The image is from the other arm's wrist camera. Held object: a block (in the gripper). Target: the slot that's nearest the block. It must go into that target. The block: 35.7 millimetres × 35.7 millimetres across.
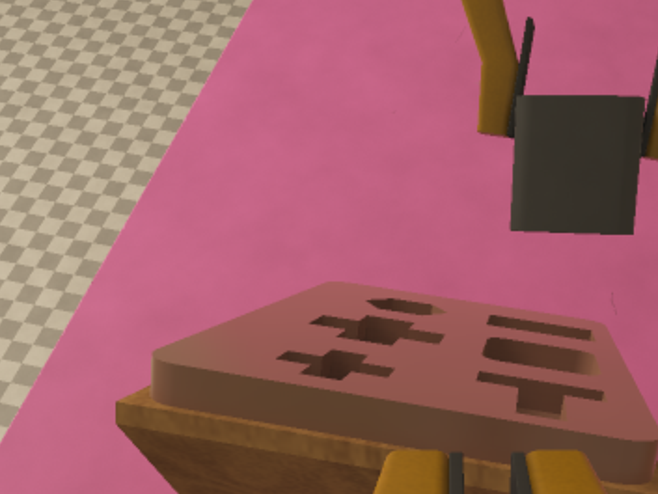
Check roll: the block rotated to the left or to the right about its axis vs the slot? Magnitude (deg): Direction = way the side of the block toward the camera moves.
Left, 3 deg
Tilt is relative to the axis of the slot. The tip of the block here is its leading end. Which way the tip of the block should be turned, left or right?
It should be turned to the left.
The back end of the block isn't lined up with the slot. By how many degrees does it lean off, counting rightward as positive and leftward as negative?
-6°
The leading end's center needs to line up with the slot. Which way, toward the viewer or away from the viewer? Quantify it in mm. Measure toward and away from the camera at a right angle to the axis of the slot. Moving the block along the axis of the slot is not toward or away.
Can't tell exactly from this view: somewhere between 8 mm toward and 5 mm away. A closer look or another angle would help.
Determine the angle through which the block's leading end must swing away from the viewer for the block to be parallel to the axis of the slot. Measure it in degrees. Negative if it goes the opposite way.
0
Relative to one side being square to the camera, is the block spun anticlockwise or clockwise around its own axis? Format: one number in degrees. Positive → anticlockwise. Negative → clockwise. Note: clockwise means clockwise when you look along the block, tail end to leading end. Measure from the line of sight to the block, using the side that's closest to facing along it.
0
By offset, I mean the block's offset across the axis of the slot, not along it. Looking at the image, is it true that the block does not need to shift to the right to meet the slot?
Yes
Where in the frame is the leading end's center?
(571, 231)
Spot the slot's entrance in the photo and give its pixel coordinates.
(540, 355)
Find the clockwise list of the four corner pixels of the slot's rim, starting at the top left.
(488, 335), (593, 352), (602, 377), (480, 358)
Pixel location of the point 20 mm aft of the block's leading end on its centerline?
(575, 163)
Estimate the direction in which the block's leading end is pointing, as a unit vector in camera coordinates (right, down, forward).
[-0.03, 0.97, 0.24]
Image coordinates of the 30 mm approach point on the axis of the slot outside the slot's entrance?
(556, 263)
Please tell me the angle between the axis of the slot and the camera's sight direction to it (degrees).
78 deg
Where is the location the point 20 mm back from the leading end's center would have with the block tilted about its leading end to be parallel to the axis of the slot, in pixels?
(583, 164)
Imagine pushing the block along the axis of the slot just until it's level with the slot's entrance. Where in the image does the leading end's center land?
(548, 357)
